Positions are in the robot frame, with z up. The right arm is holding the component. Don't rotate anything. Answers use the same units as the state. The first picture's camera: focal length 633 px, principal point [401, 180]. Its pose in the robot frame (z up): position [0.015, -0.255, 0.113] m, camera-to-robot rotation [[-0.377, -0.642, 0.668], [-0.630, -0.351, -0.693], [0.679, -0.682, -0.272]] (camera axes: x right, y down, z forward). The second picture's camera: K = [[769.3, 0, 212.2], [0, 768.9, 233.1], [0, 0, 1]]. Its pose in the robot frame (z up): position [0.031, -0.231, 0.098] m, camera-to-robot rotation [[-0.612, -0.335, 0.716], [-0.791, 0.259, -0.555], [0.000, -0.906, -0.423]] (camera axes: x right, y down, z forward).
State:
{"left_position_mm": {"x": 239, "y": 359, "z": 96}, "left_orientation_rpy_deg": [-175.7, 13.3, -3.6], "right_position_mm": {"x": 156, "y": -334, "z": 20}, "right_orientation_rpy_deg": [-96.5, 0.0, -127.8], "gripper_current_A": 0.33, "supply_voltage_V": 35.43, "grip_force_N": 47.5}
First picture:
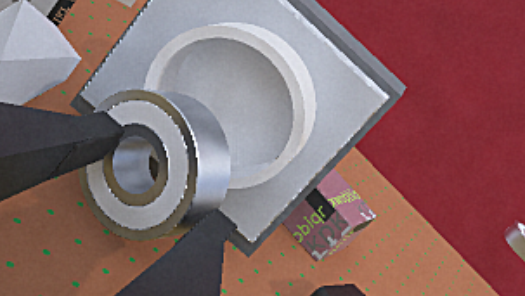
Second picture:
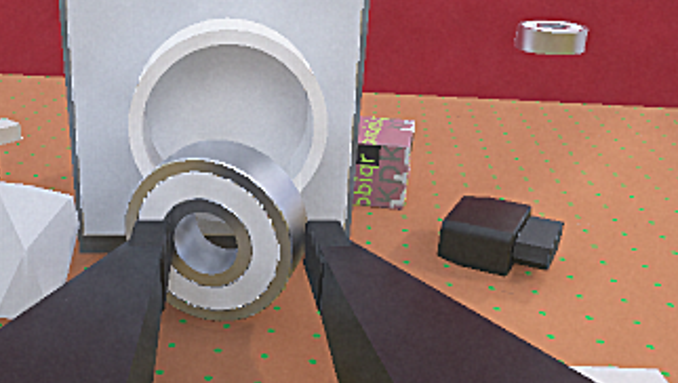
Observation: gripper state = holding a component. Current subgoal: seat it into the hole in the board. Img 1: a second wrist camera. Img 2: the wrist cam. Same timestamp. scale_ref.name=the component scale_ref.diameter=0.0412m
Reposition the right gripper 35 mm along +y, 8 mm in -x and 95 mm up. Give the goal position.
{"x": 148, "y": -299, "z": 115}
